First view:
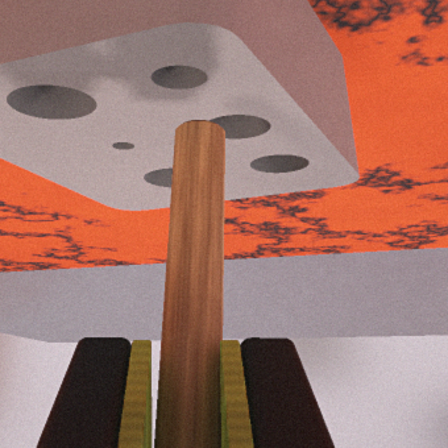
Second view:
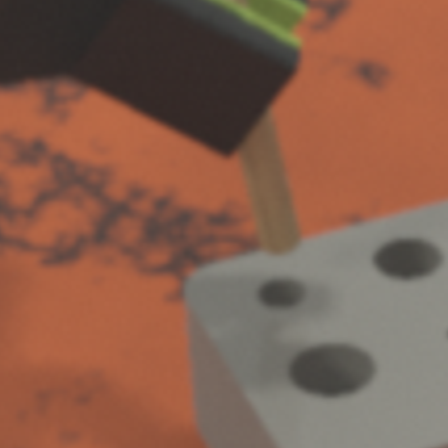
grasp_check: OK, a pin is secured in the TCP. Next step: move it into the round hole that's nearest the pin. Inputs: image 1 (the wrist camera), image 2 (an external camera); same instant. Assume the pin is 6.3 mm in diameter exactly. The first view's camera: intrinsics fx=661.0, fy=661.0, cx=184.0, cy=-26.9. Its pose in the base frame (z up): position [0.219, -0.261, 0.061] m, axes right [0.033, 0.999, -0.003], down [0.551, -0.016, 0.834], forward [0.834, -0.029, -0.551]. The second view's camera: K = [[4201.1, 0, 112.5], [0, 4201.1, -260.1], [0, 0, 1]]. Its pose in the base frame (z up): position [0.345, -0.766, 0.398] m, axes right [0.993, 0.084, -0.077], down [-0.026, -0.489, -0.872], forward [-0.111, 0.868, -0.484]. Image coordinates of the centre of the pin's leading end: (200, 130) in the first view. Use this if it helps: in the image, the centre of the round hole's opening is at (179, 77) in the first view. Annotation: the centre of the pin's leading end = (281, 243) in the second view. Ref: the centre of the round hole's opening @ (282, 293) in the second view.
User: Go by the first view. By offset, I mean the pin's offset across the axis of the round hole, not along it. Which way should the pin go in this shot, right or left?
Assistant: It should go left.
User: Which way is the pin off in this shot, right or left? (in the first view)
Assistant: It's off to the right.
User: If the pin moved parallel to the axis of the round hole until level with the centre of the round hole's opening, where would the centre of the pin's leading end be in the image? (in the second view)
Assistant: (284, 282)
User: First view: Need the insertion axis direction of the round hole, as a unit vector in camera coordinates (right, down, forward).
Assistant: [0.00, -0.83, 0.55]
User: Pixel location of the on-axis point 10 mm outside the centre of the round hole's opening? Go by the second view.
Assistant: (278, 238)
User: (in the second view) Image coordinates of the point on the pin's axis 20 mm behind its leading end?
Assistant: (255, 136)
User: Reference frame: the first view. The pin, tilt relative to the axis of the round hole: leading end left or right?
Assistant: right
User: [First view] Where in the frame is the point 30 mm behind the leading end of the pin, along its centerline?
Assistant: (188, 416)
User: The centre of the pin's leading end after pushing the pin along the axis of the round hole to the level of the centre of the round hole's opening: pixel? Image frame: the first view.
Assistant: (199, 78)
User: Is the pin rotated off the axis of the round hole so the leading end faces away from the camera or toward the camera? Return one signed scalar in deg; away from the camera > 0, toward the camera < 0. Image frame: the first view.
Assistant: 7
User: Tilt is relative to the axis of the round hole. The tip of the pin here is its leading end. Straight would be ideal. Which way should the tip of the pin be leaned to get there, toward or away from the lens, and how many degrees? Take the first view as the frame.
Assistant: Toward the lens, 7°
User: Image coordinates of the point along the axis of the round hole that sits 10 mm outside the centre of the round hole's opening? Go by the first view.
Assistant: (178, 152)
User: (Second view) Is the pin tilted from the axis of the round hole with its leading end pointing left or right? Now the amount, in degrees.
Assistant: right, 7°
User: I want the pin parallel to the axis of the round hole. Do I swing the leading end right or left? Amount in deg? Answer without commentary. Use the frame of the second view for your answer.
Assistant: left, 7°
